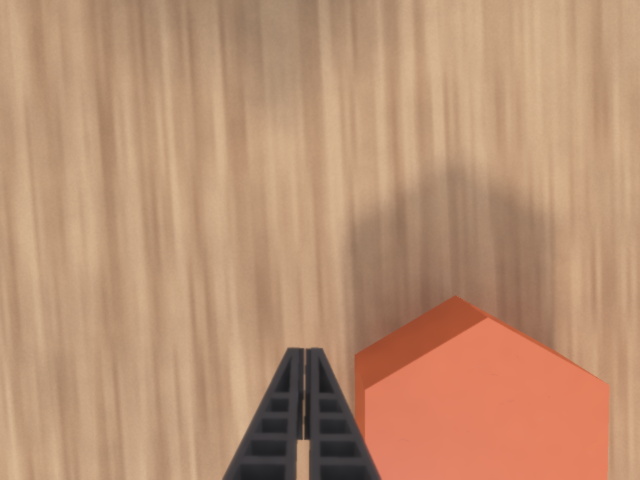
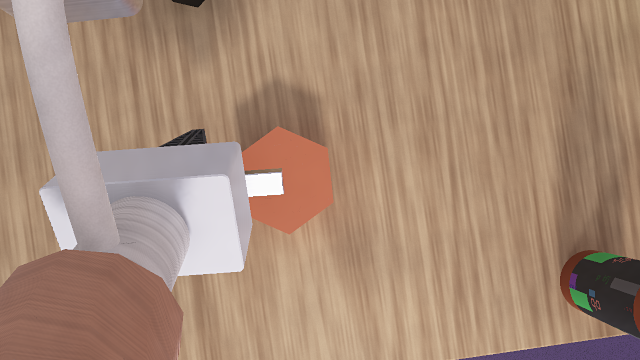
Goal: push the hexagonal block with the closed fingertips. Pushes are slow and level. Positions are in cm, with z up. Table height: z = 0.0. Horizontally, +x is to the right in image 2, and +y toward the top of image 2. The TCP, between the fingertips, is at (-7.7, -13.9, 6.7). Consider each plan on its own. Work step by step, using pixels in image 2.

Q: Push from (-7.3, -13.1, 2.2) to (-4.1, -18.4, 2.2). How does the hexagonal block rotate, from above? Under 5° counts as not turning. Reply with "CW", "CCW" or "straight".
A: Center of mass: (285, 180)
Path: (219, 135) to (259, 201)
Looking along the push, its line passes 2.7 cm right of the center of mass.
Pushing on the right turns it counterclockwise.
Answer: CCW

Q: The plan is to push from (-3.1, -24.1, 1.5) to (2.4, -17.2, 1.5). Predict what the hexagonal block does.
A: Center of mass: (285, 180)
Path: (273, 270) to (339, 186)
Looking along the push, its line passes 3.7 cm right of the center of mass.
Pushing on the right turns it counterclockwise.
Answer: It slides, and turns counterclockwise by about 15° (seen from above).

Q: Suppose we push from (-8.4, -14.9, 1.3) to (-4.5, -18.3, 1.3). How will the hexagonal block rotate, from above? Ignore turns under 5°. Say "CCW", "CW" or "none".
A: Center of mass: (285, 180)
Path: (209, 158) to (256, 199)
Looking along the push, its line passes 2.8 cm right of the center of mass.
Pushing on the right turns it counterclockwise.
Answer: CCW

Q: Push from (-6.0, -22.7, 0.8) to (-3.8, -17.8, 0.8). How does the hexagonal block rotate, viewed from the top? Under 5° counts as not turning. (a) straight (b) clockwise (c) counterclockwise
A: Center of mass: (285, 180)
Path: (239, 252) to (265, 193)
Looking along the push, its line passes 1.2 cm left of the center of mass.
Pushing on the left turns it clockwise.
Answer: b

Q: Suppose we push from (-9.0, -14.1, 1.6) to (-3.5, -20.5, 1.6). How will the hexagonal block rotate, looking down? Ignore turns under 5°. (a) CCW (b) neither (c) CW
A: Center of mass: (285, 180)
Path: (201, 148) to (268, 226)
Looking along the push, its line passes 3.5 cm right of the center of mass.
Pushing on the right turns it counterclockwise.
Answer: a
